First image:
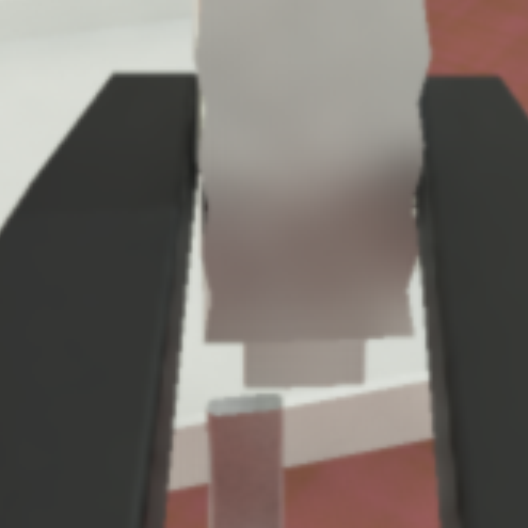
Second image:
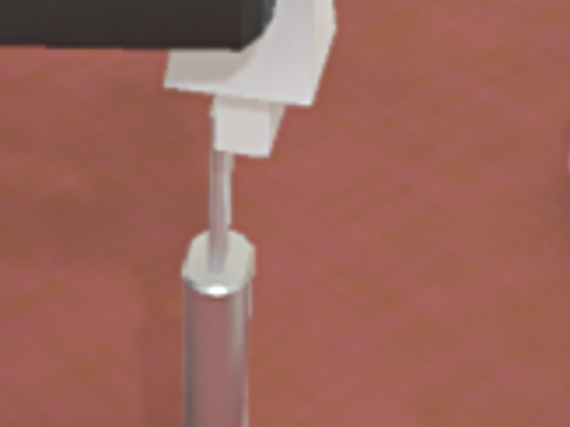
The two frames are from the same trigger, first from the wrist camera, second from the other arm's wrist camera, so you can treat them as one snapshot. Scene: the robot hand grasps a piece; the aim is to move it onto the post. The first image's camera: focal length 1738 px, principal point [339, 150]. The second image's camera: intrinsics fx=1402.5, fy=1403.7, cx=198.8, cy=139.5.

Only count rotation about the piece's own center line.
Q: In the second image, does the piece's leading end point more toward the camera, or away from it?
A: Away

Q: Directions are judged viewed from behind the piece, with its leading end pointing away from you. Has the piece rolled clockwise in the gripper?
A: No

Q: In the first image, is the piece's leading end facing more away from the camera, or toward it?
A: Away
